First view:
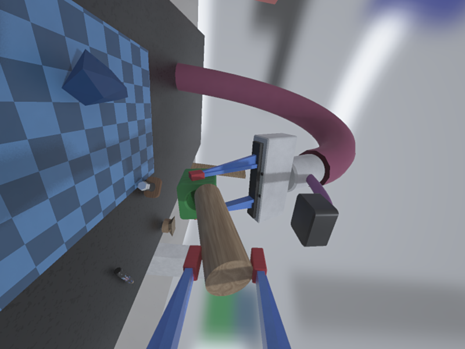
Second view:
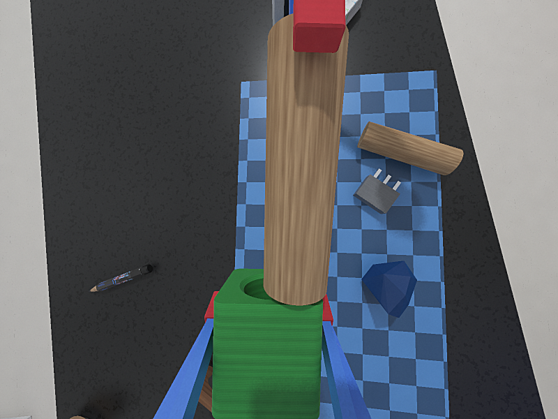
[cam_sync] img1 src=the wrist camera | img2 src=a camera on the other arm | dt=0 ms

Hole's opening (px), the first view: (199, 201)
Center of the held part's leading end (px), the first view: (207, 195)
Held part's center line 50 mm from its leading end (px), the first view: (216, 226)
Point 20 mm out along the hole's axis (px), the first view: (197, 212)
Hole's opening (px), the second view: (272, 284)
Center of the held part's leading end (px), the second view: (294, 284)
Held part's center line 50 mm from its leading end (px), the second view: (300, 168)
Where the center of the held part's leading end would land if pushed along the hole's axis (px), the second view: (294, 293)
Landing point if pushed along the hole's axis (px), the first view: (207, 193)
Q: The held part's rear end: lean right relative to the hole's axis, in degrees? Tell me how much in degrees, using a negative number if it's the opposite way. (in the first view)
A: 10
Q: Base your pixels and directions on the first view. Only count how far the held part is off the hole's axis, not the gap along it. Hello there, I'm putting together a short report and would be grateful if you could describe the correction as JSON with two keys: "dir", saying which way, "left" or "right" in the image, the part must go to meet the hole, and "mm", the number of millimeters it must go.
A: {"dir": "left", "mm": 8.4}
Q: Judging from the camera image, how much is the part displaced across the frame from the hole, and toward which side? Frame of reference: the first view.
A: 8.4 mm toward the right
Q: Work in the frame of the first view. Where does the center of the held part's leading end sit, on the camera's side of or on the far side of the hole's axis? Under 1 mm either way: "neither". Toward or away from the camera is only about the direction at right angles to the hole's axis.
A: Camera's side
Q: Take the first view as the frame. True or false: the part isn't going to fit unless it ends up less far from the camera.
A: False
